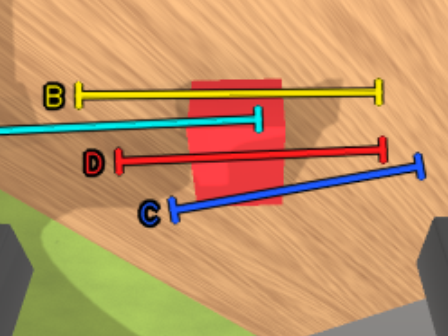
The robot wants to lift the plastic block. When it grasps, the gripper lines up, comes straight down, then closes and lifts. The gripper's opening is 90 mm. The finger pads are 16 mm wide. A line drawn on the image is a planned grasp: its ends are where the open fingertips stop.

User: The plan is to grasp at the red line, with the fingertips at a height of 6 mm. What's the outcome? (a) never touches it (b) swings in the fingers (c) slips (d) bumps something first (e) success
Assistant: e
